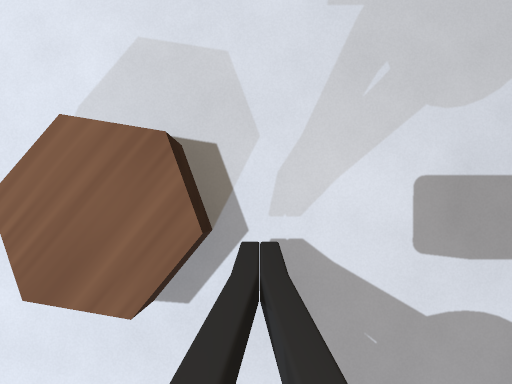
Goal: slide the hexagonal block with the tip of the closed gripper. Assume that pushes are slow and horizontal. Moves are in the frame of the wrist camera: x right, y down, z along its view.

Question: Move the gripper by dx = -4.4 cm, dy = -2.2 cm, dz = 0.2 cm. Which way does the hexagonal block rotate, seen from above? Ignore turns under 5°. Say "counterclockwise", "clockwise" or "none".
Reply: counterclockwise
